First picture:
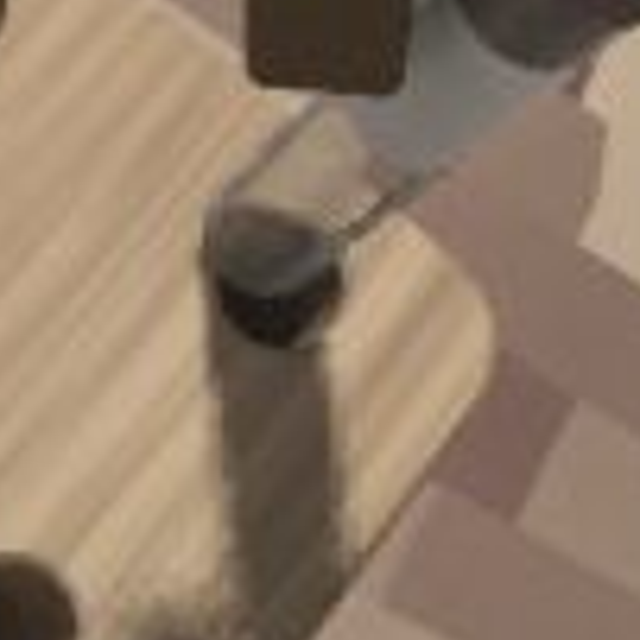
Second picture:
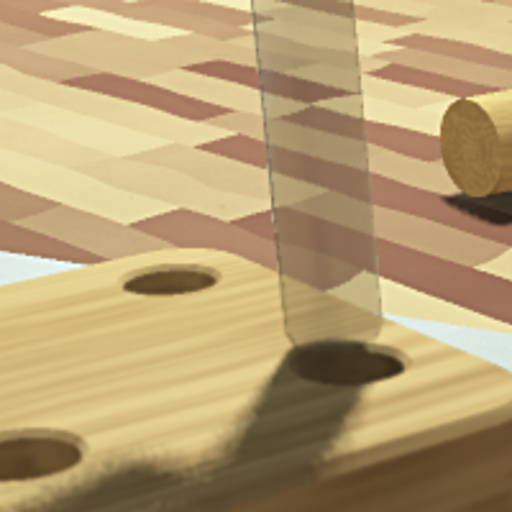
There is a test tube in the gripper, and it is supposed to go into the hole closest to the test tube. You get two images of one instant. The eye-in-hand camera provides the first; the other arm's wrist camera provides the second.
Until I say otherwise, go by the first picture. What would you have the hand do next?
Tilt the test tube's back end 3° right, pivoting on its tip. Move the test tube 2 mm right and 3 mm down in the image. Then slide it straight in.

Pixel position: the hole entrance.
(284, 282)

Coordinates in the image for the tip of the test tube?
(259, 239)

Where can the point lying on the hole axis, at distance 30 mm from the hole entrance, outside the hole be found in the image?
(432, 171)

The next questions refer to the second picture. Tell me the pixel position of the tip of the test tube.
(334, 335)

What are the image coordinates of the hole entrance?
(350, 362)

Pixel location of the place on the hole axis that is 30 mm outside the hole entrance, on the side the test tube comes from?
(337, 38)

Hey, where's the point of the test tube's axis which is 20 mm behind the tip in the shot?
(314, 126)

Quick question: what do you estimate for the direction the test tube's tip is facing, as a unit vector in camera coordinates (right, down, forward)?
[0.10, 0.97, 0.20]

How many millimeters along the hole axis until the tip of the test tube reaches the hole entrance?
1 mm

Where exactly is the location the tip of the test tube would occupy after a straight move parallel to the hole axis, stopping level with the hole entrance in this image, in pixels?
(335, 350)

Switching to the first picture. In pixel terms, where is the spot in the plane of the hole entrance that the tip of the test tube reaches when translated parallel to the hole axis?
(254, 244)
